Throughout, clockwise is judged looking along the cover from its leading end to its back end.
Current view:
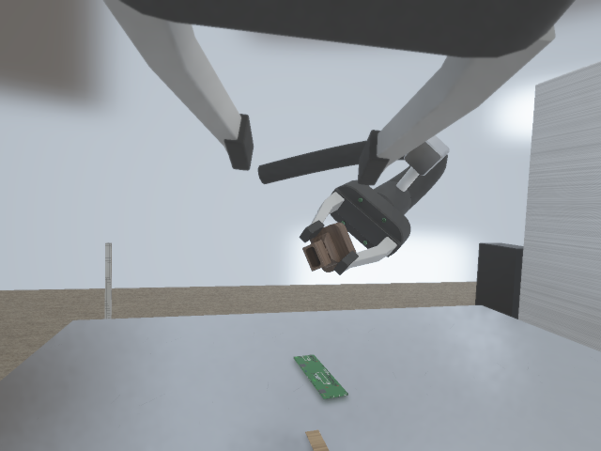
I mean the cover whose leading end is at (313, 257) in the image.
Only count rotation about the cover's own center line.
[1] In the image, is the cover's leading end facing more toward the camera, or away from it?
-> toward

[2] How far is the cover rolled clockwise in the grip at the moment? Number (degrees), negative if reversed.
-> 26
